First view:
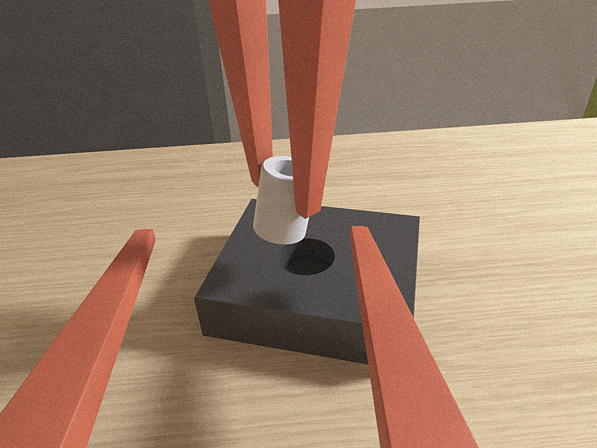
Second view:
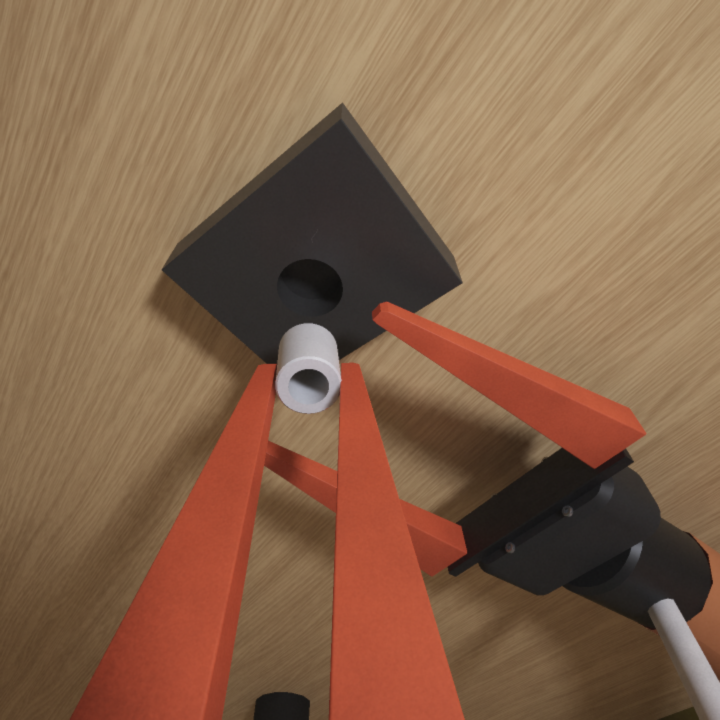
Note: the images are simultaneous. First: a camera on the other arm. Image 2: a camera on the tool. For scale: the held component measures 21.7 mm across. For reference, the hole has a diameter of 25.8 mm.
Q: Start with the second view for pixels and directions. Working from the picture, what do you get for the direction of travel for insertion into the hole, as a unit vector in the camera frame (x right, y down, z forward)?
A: [-0.01, -0.61, 0.79]
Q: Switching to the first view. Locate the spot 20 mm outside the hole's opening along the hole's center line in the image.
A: [305, 219]
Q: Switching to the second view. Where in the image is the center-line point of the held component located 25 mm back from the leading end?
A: [308, 382]
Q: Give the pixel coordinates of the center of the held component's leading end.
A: [308, 350]
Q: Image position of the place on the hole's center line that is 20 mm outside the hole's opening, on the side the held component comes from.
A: [306, 316]
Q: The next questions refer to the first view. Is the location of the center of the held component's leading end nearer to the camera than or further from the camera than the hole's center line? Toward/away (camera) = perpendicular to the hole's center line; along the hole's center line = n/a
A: nearer
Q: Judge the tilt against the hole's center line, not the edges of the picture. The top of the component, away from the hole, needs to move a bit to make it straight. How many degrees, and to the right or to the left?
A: 12° to the left
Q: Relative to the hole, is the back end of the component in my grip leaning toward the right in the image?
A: Yes
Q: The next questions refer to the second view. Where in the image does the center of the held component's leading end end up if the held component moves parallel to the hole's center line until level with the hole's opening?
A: [311, 317]
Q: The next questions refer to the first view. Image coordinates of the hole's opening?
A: [306, 255]
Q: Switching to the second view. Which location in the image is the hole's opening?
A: [310, 288]
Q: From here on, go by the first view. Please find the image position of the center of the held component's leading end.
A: [279, 228]
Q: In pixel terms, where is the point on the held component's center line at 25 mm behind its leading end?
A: [289, 174]
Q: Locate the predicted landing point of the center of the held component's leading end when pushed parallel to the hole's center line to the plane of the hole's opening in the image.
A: [282, 269]
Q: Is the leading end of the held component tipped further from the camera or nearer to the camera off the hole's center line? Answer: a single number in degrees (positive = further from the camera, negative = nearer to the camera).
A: -3
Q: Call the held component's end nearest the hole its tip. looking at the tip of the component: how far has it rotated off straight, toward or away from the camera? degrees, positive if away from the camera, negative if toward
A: -3°
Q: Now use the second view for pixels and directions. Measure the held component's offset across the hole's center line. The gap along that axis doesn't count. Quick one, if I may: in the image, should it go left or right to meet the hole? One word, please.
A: left
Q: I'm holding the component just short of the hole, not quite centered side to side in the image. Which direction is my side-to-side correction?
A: Leftward.
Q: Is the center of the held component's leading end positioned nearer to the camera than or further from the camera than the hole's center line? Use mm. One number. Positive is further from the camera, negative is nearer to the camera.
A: 13.2
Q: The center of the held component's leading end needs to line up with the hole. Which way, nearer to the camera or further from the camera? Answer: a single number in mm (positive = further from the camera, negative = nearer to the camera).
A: -13.2
